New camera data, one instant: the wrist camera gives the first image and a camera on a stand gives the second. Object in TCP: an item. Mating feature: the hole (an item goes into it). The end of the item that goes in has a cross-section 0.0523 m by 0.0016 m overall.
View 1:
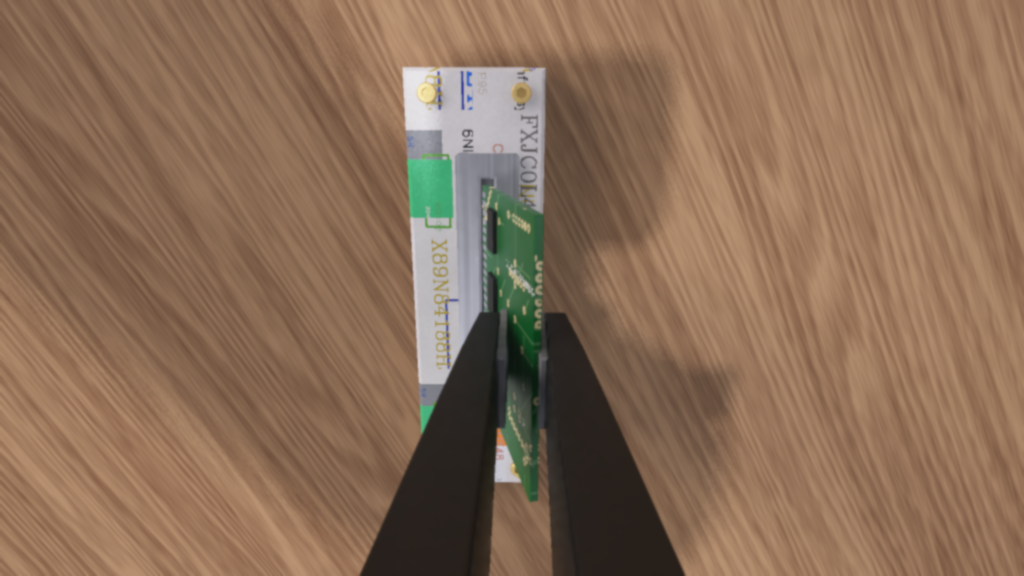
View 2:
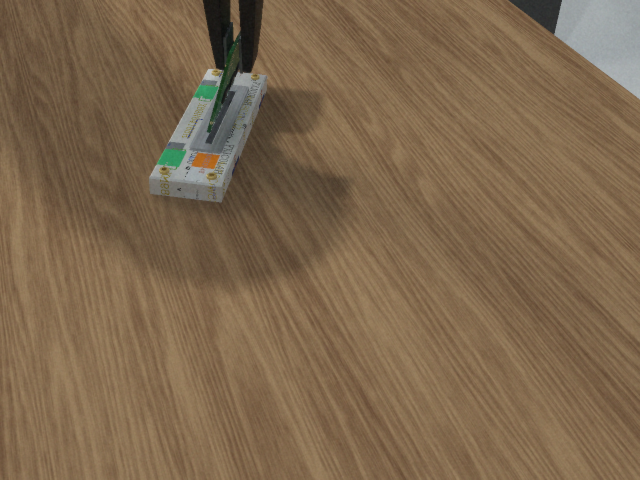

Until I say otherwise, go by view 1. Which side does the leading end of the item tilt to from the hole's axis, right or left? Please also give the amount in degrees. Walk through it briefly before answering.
Leading end at (486, 294)
30 mm back along its center line: (517, 342)
If it were straight, that would be at (476, 342)
The difference has a component of 40.0 px right
At about 5.32 px/mm, that's 40.0 / 5.32 = 7.5 mm
Its rear end leans asin(7.5 / 30) = 14° that way, so its leading end points left
So: Left, 14°
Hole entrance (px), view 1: (488, 288)
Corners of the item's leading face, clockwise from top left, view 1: (482, 187), (489, 187), (490, 389), (484, 390)
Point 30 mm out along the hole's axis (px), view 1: (478, 332)
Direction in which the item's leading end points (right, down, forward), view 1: [-0.24, -0.29, 0.93]
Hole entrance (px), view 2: (221, 115)
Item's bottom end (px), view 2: (220, 106)
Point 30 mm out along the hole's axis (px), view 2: (220, 58)
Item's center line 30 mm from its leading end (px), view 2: (236, 52)
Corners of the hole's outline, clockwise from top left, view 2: (229, 89), (236, 90), (211, 143), (204, 142)
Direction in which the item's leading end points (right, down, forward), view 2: [-0.30, 0.74, 0.60]
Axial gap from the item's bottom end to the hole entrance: 5.0 mm
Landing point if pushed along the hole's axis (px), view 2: (221, 115)
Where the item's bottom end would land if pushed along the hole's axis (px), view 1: (488, 288)
